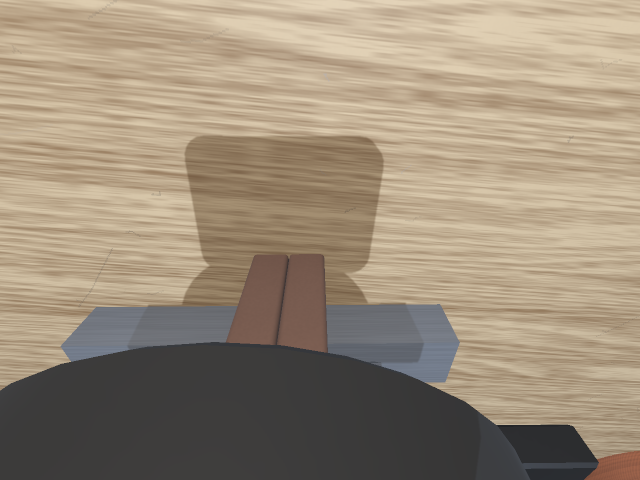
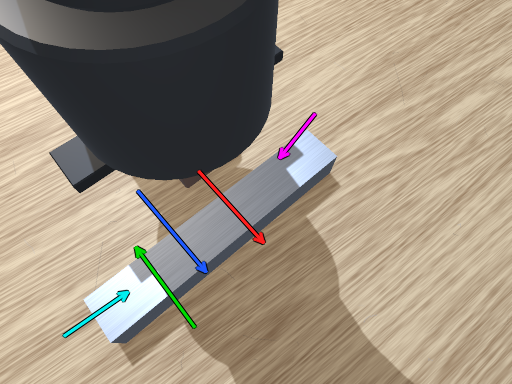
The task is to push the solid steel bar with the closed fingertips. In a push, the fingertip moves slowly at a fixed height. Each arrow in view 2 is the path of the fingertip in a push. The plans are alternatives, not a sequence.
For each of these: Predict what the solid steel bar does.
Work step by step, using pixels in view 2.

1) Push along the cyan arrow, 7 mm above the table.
Center of mass: [224, 227]
Path: [64, 335] to [127, 292]
Looking along the push, its line passes 1 mm left of the center of mass.
That leaves almost no lever to turn it.
Answer: It slides along with almost no turn.

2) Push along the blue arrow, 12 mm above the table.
Center of mass: [224, 227]
Path: [138, 191] to [205, 271]
Looking along the push, its line passes 22 mm right of the center of mass.
Pushing on the right turns it counterclockwise.
Answer: It slides, and turns counterclockwise by about 25° (seen from above).
